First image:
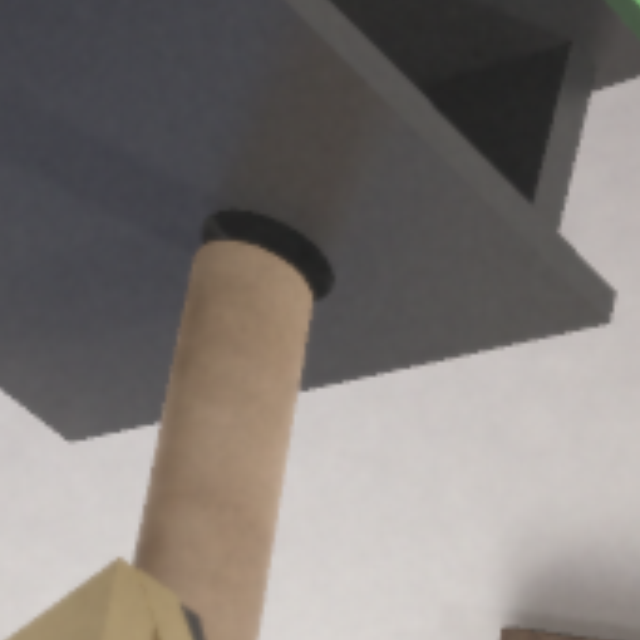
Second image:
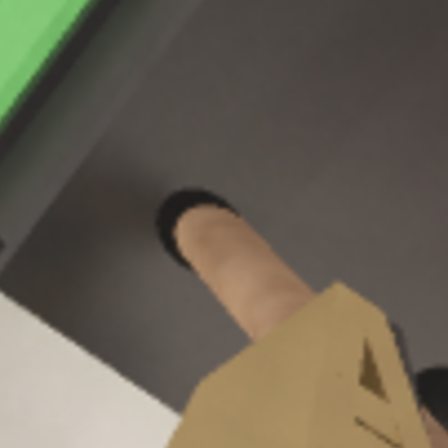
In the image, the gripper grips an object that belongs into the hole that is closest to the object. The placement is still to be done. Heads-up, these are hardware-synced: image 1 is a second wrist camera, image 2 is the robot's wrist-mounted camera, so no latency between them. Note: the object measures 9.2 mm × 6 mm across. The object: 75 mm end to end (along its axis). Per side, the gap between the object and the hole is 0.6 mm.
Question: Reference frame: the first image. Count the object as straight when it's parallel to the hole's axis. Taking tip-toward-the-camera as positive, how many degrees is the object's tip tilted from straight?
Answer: -6 degrees
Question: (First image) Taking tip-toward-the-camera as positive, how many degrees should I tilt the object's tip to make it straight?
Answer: 6 degrees
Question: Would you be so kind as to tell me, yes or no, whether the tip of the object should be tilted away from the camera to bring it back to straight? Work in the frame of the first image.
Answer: No
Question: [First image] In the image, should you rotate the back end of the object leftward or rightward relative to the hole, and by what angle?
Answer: Leftward, 5°
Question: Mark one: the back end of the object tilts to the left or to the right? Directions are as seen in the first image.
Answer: right
